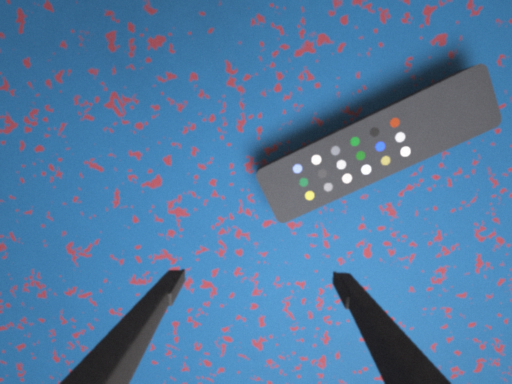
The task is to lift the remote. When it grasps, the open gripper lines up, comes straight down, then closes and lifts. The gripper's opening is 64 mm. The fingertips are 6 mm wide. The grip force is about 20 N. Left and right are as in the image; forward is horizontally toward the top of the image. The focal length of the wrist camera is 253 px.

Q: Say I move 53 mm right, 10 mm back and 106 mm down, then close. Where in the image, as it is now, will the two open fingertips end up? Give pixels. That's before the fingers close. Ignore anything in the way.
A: (284, 220) and (359, 221)

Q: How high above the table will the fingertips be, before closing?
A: 12 mm

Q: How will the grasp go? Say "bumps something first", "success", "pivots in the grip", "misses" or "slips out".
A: bumps something first

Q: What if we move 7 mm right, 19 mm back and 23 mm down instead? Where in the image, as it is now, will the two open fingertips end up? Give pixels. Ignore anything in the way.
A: (212, 283) and (331, 285)

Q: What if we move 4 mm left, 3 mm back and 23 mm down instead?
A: (191, 257) and (313, 259)

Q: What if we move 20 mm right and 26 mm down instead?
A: (237, 249) and (356, 251)

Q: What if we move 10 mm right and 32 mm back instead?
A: (211, 338) and (350, 340)

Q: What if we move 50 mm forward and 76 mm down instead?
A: (213, 150) and (306, 151)

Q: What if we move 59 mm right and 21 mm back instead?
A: (319, 319) and (463, 321)

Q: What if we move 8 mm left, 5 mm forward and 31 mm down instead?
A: (186, 236) and (302, 238)

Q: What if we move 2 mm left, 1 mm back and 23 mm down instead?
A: (194, 253) and (316, 255)
